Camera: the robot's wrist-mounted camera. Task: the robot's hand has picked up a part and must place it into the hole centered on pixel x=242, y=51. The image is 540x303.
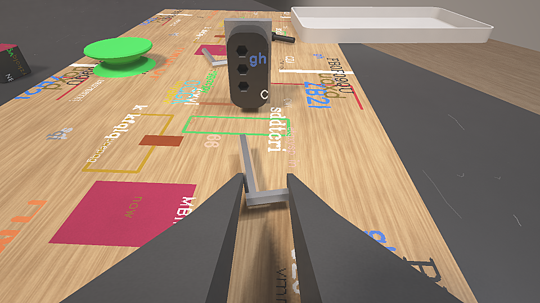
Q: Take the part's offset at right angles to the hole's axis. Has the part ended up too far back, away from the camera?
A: Yes
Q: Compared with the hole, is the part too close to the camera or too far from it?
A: Too far
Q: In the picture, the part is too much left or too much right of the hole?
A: Too much right
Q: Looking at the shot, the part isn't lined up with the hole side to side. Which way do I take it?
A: Left
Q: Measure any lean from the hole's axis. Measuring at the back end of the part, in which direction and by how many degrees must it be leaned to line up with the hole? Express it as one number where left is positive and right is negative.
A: +9°
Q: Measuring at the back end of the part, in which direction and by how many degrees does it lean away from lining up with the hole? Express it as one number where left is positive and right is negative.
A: -9°
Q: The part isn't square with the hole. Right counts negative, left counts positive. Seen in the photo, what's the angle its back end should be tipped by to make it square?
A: 9°
